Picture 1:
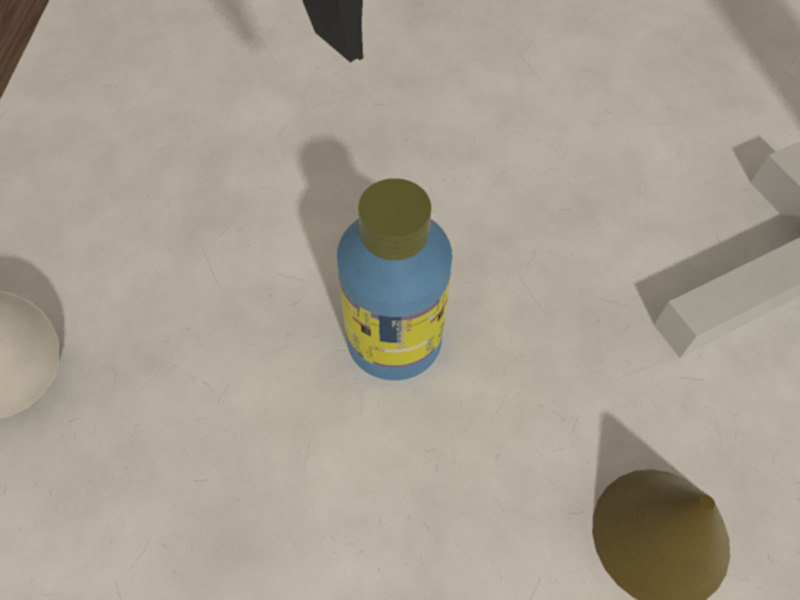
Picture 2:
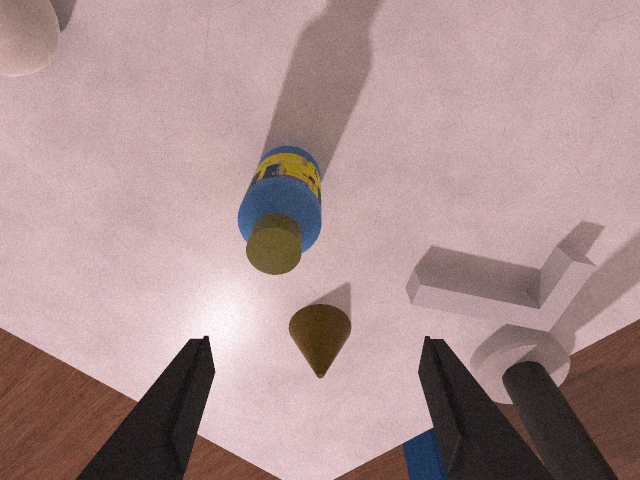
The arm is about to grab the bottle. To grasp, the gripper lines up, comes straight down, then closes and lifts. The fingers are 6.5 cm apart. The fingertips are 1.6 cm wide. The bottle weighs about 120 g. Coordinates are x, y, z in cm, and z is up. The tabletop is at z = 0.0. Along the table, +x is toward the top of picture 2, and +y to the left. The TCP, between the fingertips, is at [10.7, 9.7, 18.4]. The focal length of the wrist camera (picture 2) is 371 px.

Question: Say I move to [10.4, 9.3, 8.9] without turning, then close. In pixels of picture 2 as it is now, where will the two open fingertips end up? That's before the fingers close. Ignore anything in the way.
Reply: [264, 224] and [384, 224]

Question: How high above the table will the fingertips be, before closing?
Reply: 8.9 cm

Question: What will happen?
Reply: A finger hits the bottle on the way in.

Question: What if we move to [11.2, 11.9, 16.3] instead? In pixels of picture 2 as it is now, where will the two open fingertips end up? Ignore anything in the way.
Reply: [163, 299] and [346, 300]

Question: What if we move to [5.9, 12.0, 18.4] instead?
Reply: [168, 447] and [341, 447]
